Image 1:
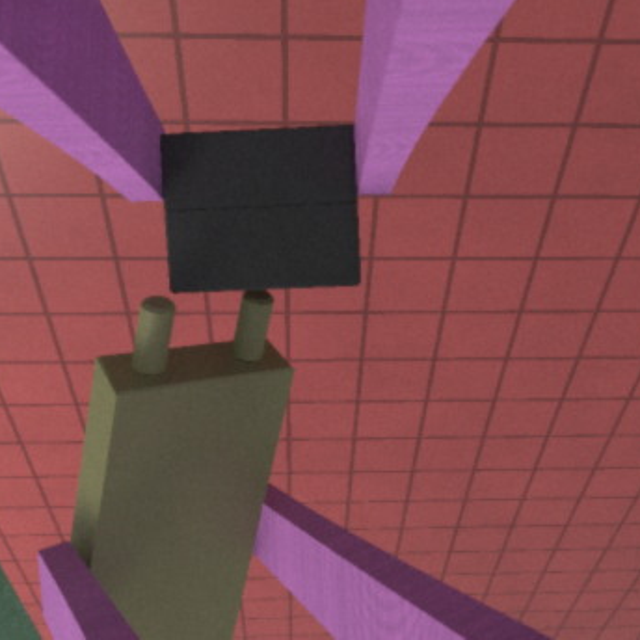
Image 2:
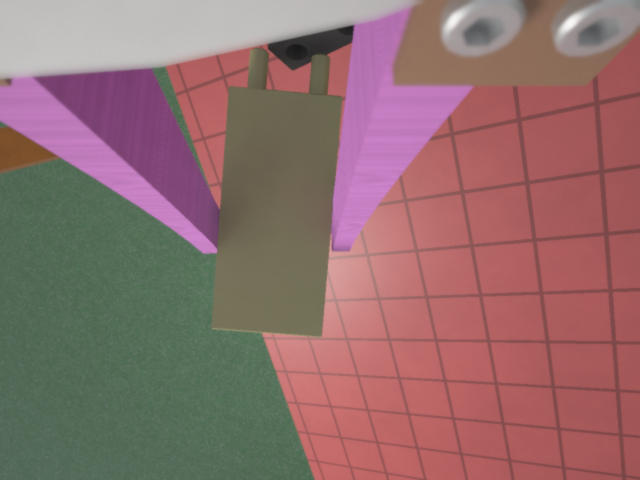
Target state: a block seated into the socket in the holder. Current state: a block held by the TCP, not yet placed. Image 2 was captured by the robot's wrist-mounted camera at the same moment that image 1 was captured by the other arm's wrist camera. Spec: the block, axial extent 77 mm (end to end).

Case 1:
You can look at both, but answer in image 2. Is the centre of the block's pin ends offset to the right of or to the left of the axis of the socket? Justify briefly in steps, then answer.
Leading end at (290, 53), socket at (321, 39)
Gap along the axis ≈ 1.7 mm
Pushed straight in, it lands at (290, 48)
Its miss has a component of 31.5 px to the left
Scale that way ≈ 3.65 px/mm
Offset = 31.5 / 3.65 = 8.6 mm
Final answer: Left
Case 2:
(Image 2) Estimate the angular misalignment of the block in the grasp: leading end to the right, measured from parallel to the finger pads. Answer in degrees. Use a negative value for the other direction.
5
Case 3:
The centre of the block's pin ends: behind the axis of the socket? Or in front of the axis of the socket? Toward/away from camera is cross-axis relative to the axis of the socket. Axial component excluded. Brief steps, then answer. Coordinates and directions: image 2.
Image 2: leading end at (290, 53), socket at (321, 39)
Image 1: leading end at (211, 297), socket at (269, 282)
Let g be the gap along the axis, d the offset away from image 2's camera, and s the offset to the right in image 2
s ≈ -8.6 mm
In image 2 it looks 3.2 mm out along the axis: 0.75 g + 0.66 d + 0.03 s = 3.2
In image 1 it looks 1.8 mm out along the axis: 0.98 g - 0.18 d - 0.09 s = 1.8
Solving: g = 1.7 mm, d = 3.4 mm
Final answer: Behind
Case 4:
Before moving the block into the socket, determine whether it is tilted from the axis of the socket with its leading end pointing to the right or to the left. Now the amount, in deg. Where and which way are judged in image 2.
Right, 6°
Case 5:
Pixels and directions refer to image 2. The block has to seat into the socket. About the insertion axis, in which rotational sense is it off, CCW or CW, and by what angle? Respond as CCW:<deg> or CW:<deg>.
CW:35
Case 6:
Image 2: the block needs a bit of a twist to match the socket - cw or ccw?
ccw
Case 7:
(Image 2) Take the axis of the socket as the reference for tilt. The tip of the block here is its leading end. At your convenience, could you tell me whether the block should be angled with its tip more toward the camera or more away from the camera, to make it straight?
Away
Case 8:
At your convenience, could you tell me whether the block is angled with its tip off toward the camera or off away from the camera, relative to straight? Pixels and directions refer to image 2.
Toward
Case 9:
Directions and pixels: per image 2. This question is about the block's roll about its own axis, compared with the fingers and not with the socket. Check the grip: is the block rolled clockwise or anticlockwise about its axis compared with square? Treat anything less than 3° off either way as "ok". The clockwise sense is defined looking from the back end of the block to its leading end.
ok
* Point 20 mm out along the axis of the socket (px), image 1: (276, 403)
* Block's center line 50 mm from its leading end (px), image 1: (164, 548)
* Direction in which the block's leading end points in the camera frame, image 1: [0.22, -0.93, -0.31]
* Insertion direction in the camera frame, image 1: [-0.05, -0.99, -0.10]
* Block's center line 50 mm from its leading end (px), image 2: (276, 233)
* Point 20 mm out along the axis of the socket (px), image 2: (323, 104)
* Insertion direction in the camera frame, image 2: [-0.02, -0.96, 0.28]
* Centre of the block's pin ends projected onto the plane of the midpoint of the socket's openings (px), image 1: (210, 287)
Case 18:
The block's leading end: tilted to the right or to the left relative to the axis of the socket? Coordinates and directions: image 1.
Right
